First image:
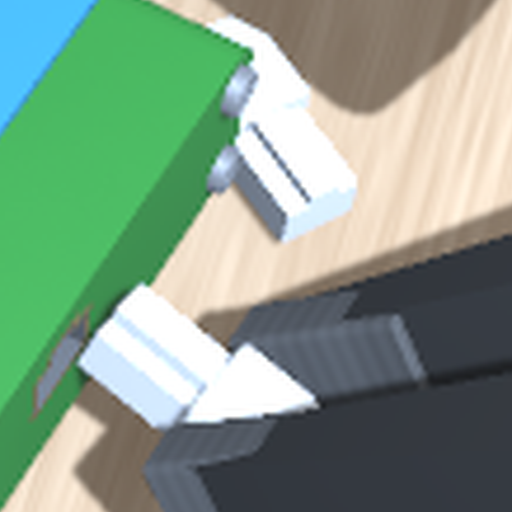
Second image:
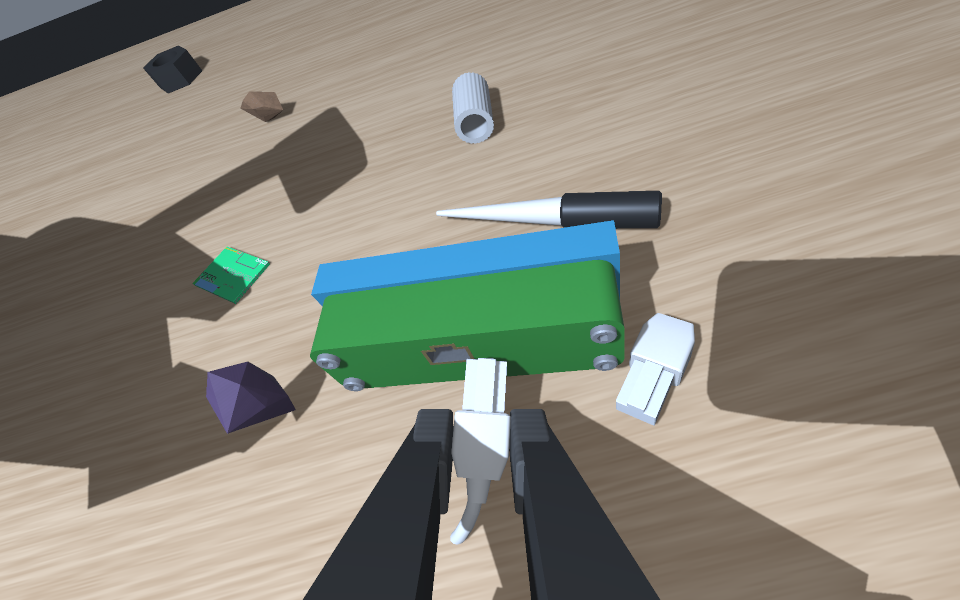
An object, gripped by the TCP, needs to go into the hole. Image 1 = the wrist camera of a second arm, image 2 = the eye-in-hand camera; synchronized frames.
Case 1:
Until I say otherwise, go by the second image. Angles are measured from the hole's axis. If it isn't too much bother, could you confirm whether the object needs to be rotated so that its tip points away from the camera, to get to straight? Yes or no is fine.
Yes
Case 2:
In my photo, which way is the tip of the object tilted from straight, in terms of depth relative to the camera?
Toward the camera
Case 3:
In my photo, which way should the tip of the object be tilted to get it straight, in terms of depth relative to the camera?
Away from the camera
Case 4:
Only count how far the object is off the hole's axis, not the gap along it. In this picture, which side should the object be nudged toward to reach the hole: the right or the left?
It should be nudged toward the left.
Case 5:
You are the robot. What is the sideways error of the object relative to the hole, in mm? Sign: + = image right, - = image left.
+11.3 mm
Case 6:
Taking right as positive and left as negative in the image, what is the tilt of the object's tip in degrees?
2°
